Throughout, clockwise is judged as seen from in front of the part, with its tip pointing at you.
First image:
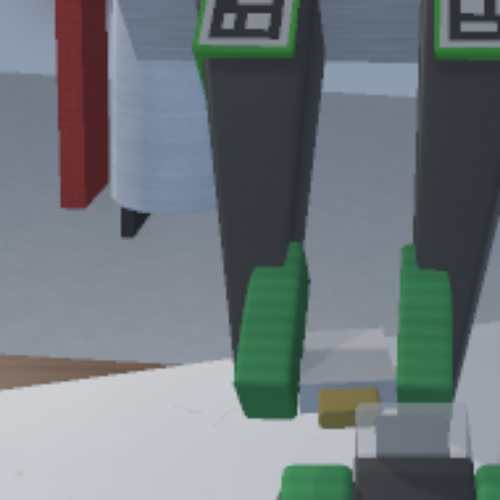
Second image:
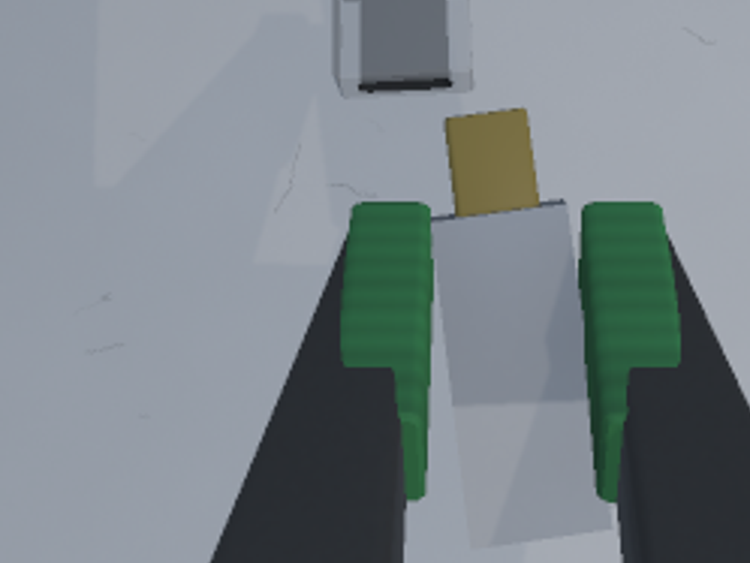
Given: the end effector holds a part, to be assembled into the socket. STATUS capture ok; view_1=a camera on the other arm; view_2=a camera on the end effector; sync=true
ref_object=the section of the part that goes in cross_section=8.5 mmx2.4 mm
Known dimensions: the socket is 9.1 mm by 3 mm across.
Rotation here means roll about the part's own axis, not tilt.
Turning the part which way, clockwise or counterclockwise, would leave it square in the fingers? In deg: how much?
2° clockwise
